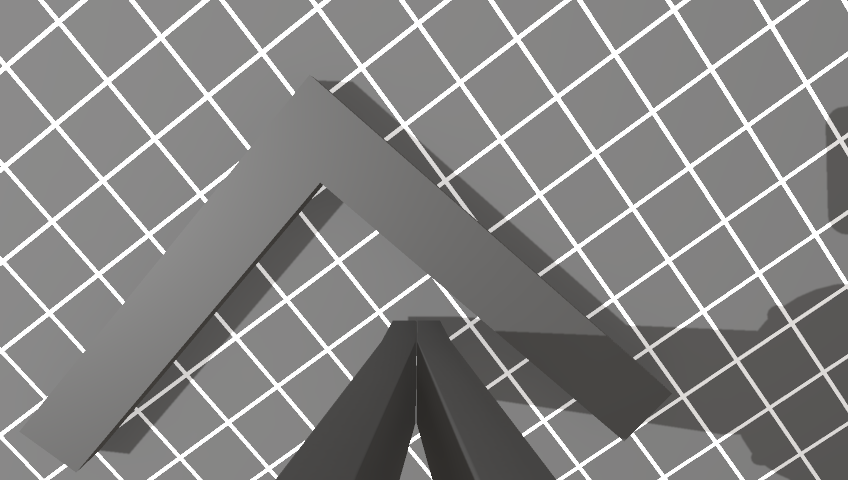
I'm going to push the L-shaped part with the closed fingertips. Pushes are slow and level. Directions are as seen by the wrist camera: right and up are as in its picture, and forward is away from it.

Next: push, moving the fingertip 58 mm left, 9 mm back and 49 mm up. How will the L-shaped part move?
It slides along with almost no turn.
